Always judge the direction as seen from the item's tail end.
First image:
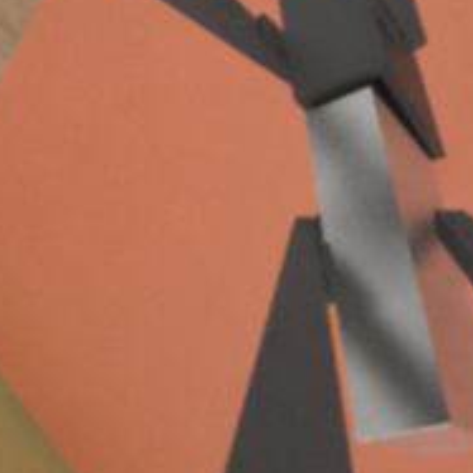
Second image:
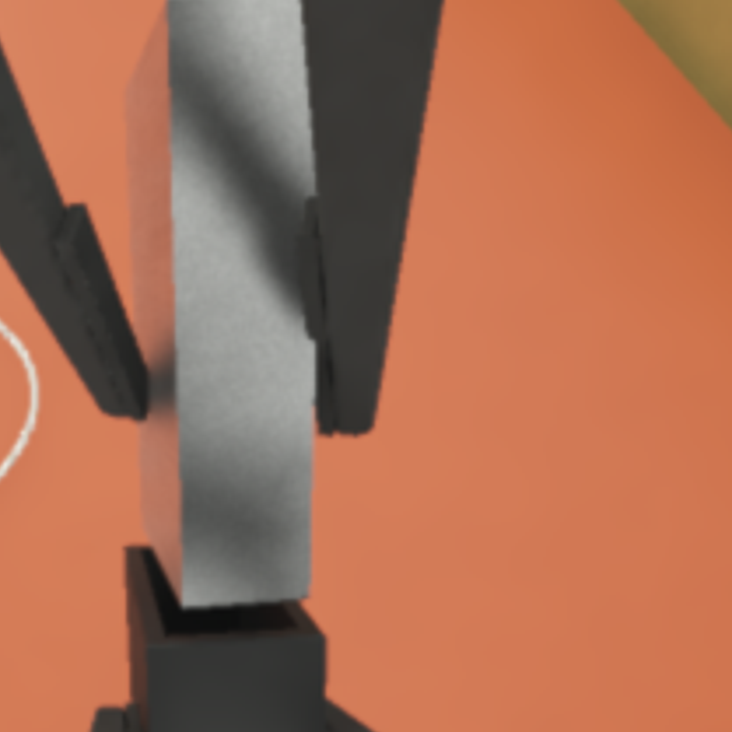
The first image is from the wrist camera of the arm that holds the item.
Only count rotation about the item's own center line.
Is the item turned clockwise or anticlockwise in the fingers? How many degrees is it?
Anticlockwise, 27°

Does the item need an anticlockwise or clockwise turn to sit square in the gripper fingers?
Clockwise
